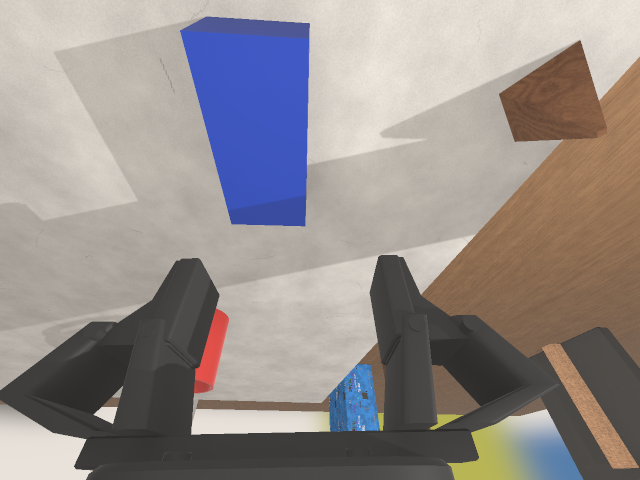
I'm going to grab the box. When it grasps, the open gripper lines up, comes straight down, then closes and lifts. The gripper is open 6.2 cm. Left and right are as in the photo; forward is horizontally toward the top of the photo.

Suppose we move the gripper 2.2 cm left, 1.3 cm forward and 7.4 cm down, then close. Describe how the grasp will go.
It's held firmly, and lifts cleanly.

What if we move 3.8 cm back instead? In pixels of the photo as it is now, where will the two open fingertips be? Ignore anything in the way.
(235, 323) and (361, 320)

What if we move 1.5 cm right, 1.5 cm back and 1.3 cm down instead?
(261, 273) and (396, 270)

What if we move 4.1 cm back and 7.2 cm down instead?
(257, 225) and (348, 224)

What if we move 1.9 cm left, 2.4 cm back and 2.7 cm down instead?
(202, 261) and (322, 259)

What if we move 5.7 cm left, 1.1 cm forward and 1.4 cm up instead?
(4, 297) and (203, 293)

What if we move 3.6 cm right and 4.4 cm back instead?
(309, 326) and (432, 324)

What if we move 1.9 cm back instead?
(224, 302) and (366, 300)

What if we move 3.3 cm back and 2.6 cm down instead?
(242, 274) and (356, 272)
